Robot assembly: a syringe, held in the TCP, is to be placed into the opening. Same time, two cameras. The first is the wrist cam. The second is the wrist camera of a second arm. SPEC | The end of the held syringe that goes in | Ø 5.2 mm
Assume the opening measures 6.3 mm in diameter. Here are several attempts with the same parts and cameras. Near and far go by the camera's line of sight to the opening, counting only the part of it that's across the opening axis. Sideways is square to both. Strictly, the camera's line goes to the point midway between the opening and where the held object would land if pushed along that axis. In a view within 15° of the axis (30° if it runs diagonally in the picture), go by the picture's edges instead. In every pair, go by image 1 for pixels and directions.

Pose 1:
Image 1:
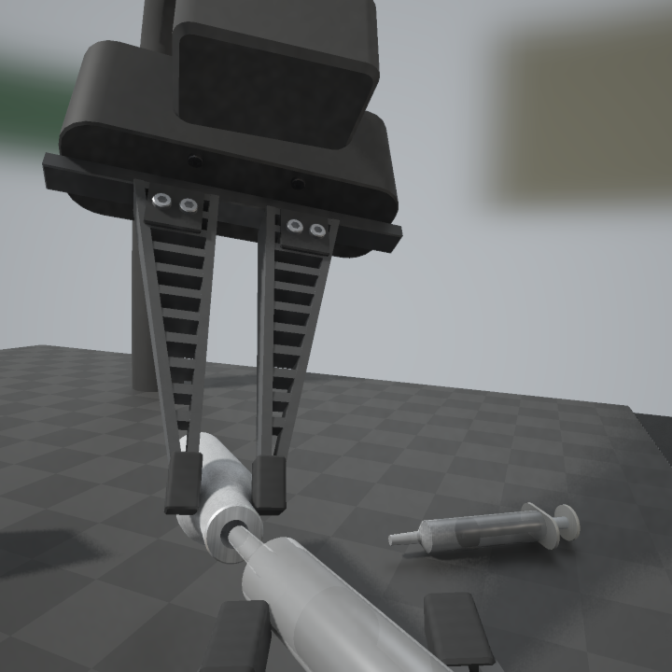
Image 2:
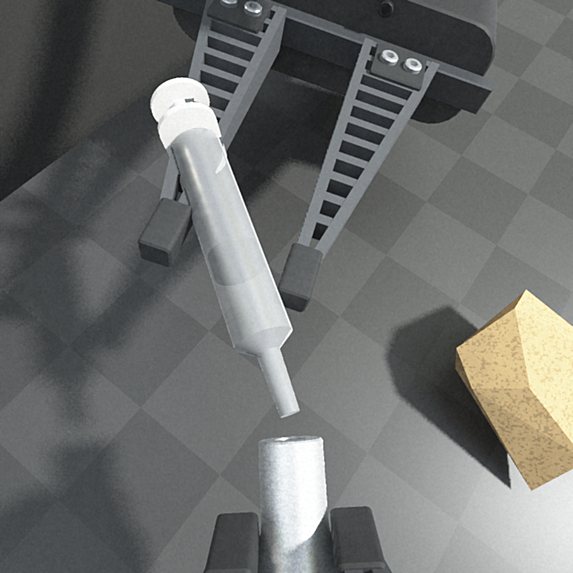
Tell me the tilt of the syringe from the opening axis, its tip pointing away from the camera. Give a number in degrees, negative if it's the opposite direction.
-16
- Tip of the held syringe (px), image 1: (237, 535)

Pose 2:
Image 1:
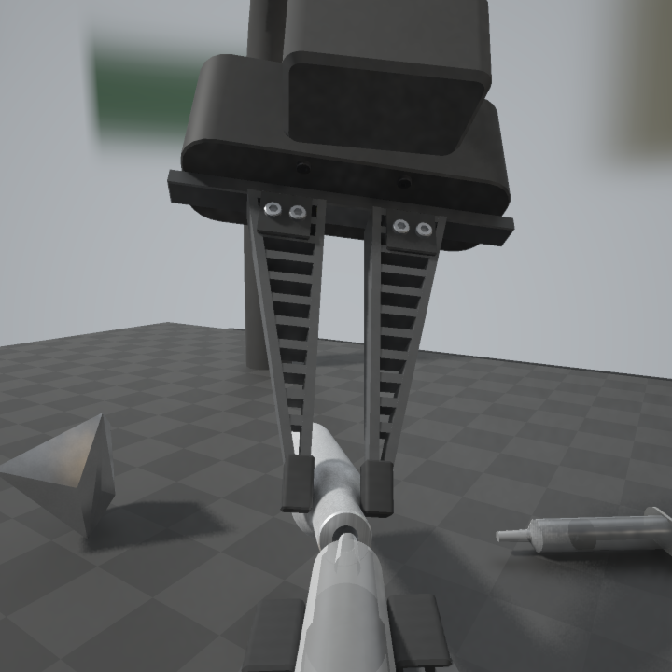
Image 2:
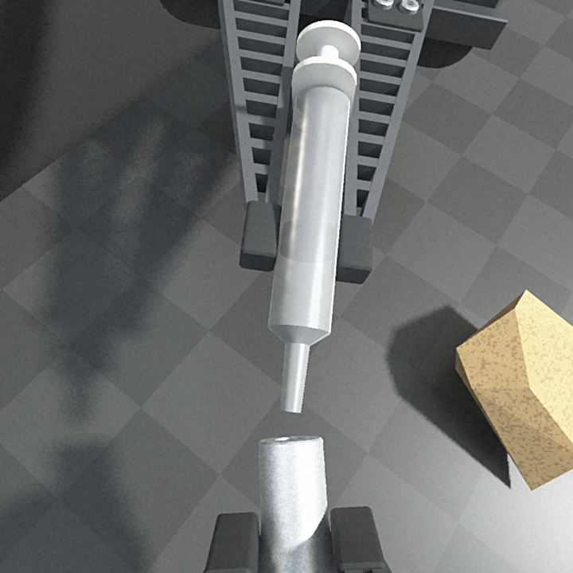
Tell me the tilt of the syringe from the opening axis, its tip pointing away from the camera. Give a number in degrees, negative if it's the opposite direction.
+4
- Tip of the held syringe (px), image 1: (347, 542)

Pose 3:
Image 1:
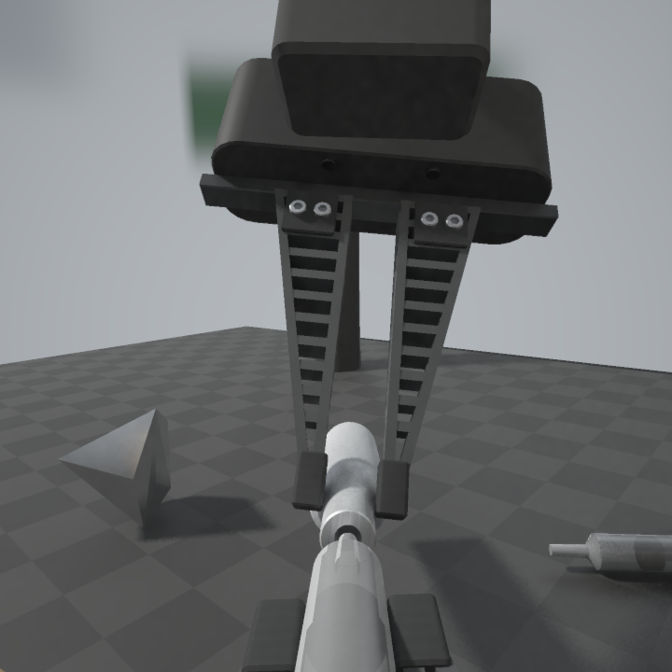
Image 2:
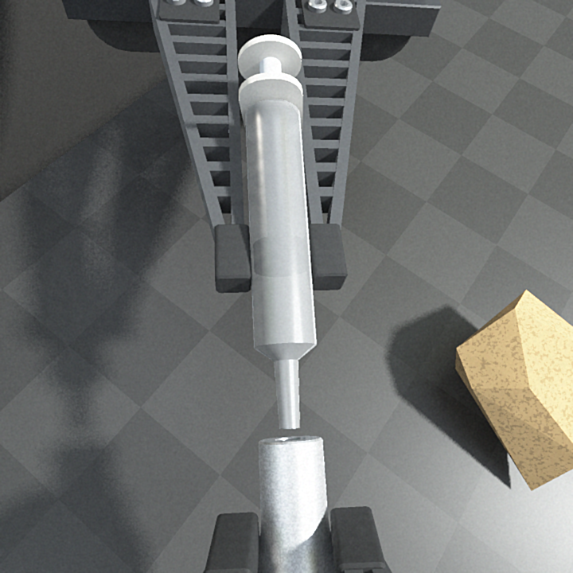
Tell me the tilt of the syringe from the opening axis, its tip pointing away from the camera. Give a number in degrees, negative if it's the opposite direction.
0
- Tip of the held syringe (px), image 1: (347, 542)

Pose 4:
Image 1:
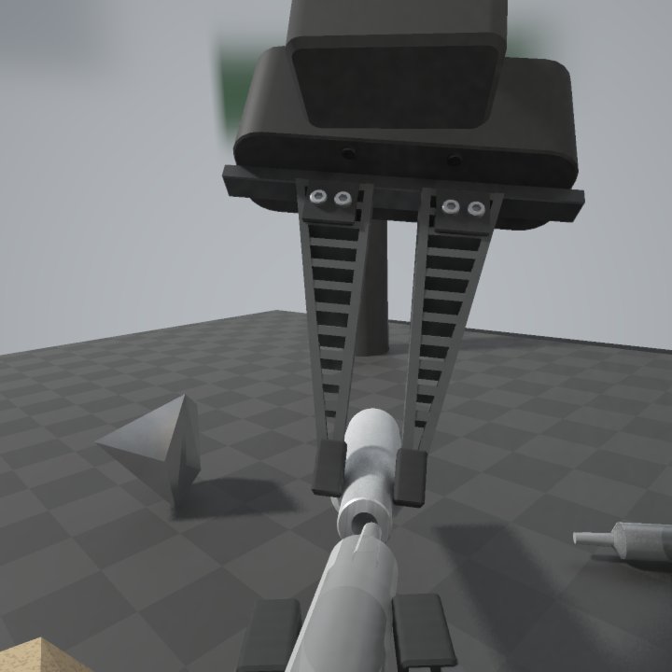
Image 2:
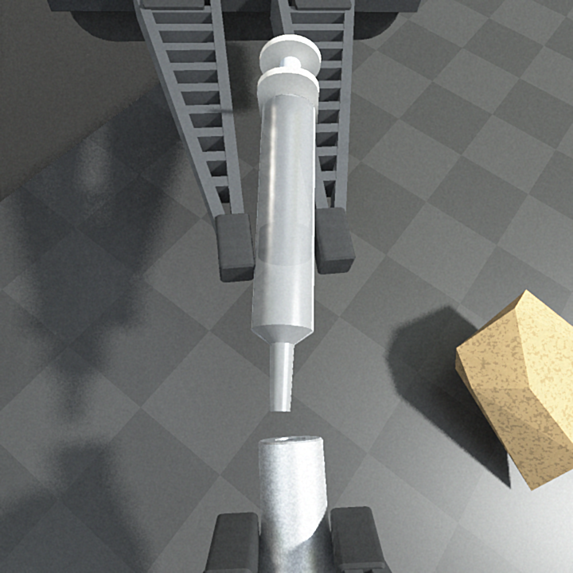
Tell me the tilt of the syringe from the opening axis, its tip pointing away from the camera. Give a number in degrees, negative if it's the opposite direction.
-3
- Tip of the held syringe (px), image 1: (372, 531)

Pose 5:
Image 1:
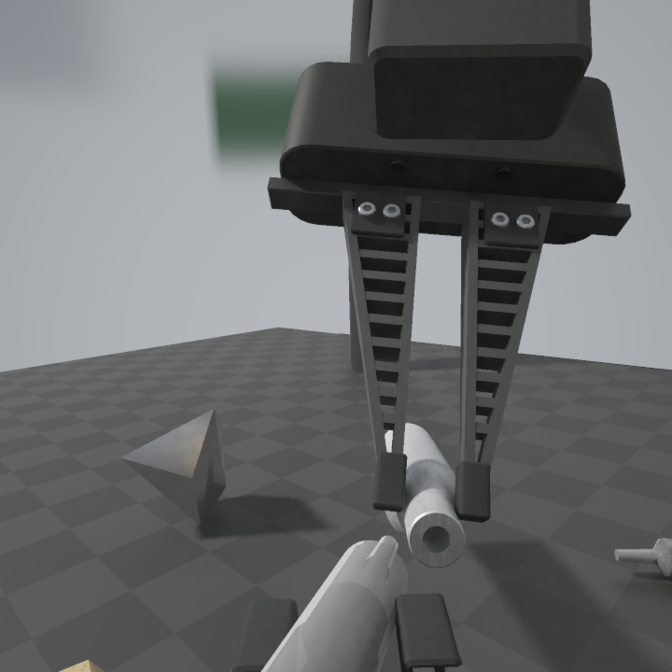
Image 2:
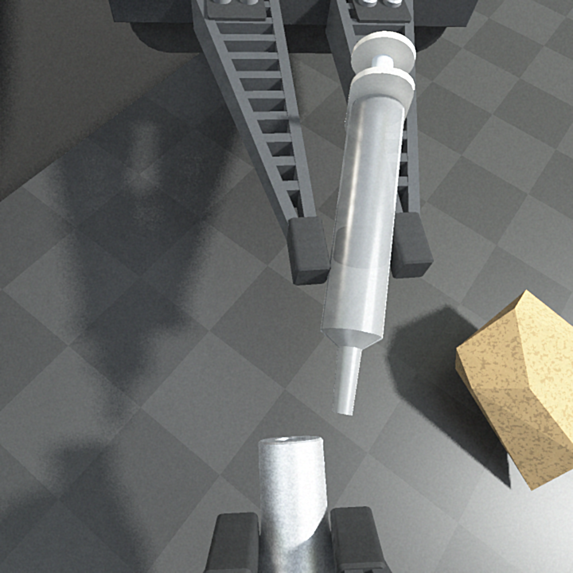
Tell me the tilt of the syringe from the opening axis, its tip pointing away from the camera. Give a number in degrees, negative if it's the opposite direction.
+3
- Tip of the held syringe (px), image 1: (388, 545)
